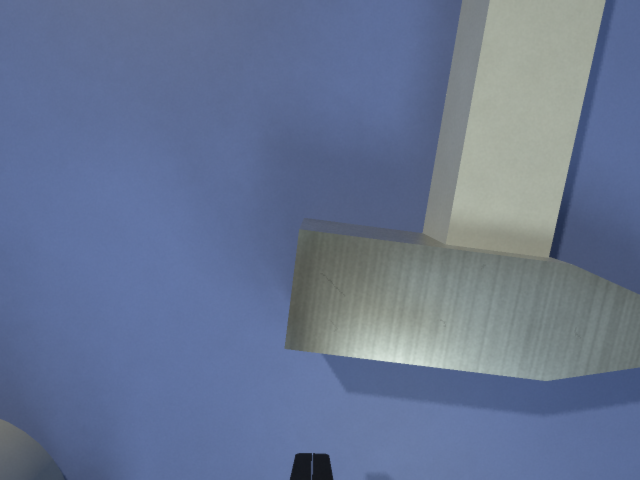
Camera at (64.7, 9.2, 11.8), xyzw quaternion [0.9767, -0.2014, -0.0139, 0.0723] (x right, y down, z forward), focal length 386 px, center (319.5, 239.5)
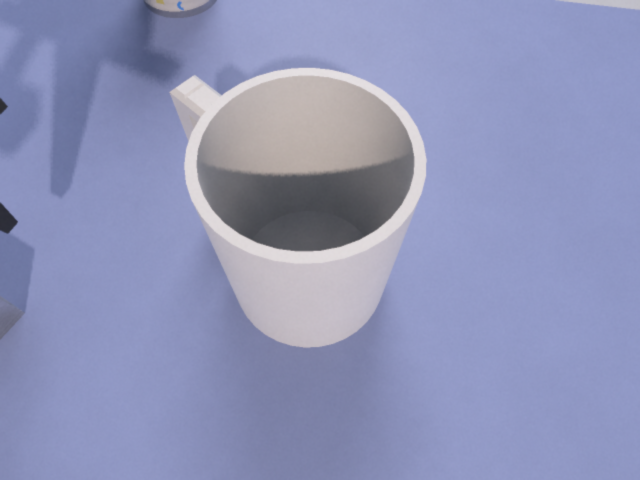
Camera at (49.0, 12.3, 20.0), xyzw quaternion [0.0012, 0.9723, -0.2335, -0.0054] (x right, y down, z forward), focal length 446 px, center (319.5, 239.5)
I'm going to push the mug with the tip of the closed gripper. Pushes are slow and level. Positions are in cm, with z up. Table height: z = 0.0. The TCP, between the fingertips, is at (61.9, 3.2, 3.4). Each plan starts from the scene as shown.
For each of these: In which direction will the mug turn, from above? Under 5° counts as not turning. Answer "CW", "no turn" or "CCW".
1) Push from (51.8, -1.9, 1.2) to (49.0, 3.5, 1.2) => CW
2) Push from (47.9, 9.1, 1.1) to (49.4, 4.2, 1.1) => no turn
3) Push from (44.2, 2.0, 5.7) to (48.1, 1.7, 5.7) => CCW
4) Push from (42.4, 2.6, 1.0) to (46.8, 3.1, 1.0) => no turn
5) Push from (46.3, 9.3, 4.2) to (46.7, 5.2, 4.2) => CCW
